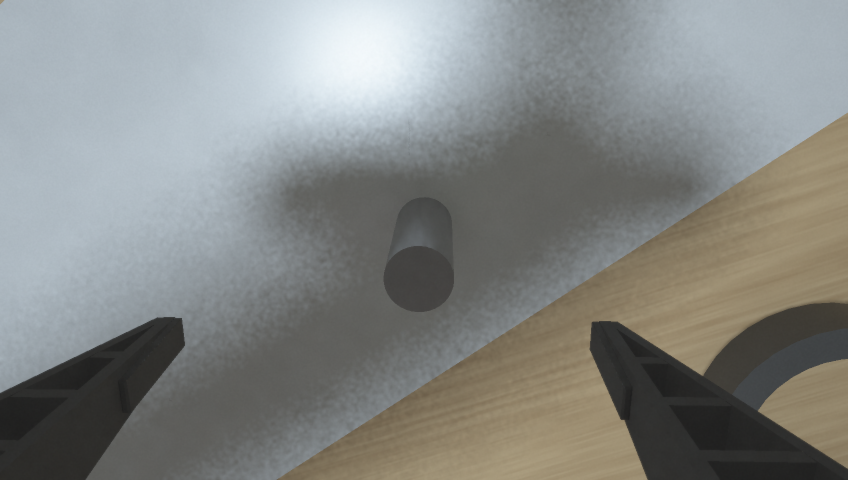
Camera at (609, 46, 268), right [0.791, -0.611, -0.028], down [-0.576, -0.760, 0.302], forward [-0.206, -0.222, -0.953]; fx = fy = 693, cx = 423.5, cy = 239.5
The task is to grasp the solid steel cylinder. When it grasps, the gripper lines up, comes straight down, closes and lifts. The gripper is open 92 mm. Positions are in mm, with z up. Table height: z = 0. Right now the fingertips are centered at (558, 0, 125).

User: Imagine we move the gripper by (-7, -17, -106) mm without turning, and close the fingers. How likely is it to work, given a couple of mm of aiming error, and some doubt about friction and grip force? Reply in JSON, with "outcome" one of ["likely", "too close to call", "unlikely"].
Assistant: {"outcome": "too close to call"}

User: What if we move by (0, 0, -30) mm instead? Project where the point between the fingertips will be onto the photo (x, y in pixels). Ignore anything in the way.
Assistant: (394, 284)
